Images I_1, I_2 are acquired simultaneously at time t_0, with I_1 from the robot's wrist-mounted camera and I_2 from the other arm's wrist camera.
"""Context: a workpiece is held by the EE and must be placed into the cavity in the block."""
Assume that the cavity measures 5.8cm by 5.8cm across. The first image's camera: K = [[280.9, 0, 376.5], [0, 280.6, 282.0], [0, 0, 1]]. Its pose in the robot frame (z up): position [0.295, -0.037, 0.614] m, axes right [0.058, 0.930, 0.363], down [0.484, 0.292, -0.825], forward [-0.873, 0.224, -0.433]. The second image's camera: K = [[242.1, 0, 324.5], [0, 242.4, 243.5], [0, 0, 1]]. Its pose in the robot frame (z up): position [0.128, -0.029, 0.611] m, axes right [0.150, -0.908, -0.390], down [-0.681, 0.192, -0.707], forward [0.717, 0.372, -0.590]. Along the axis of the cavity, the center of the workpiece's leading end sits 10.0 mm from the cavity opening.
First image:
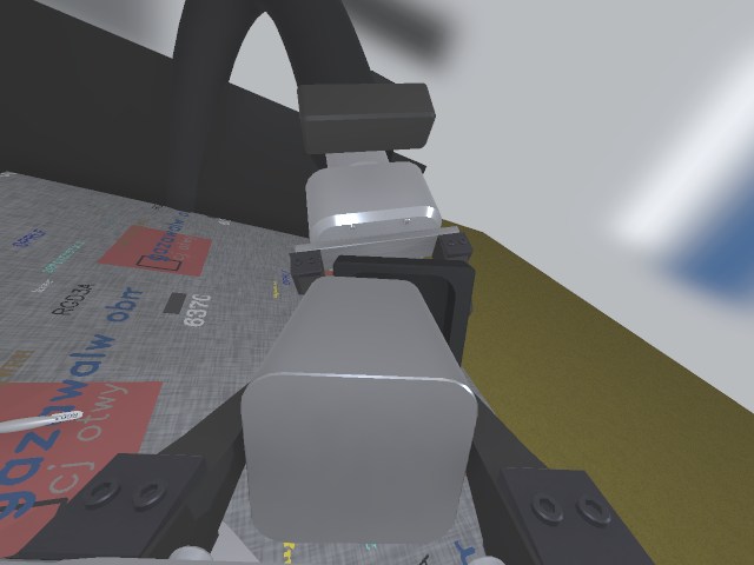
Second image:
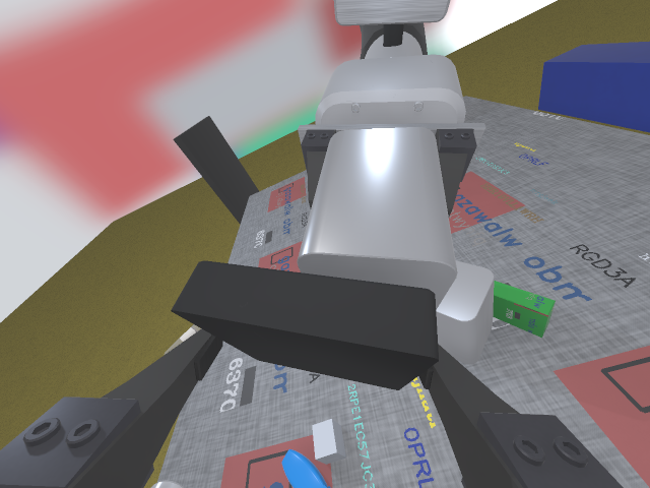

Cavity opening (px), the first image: (396, 327)
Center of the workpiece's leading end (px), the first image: (363, 329)
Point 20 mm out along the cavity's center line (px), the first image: (398, 346)
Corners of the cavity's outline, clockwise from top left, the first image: (340, 271), (458, 276), (444, 376), (340, 372)
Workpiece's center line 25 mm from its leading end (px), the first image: (362, 358)
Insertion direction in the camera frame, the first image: [0.00, -0.30, 0.95]
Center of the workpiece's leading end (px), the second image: (370, 293)
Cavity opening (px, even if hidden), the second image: (325, 313)
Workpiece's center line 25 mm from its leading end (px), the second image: (374, 241)
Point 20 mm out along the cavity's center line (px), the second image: (334, 269)
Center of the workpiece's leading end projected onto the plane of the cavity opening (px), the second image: (368, 318)
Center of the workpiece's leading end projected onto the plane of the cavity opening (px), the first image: (364, 320)

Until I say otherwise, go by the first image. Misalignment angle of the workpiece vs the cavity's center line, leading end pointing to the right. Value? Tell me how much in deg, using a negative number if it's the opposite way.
-2.0

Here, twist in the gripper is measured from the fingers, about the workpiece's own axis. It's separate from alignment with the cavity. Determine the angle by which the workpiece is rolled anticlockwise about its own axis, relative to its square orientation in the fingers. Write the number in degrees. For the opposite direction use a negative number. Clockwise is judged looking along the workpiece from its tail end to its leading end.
-1.2

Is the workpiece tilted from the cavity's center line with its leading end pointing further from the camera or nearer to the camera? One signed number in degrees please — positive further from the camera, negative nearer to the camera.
-0.3

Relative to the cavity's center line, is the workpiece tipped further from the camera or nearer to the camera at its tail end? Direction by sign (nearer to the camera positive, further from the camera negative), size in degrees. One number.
-0.3

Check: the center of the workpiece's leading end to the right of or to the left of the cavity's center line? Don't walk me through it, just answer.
Left

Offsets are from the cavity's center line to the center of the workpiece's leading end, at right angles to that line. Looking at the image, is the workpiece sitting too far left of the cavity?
Yes

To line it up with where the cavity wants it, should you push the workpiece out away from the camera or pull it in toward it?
Push out

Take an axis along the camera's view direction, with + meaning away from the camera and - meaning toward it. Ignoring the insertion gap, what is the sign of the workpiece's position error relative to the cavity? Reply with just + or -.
-
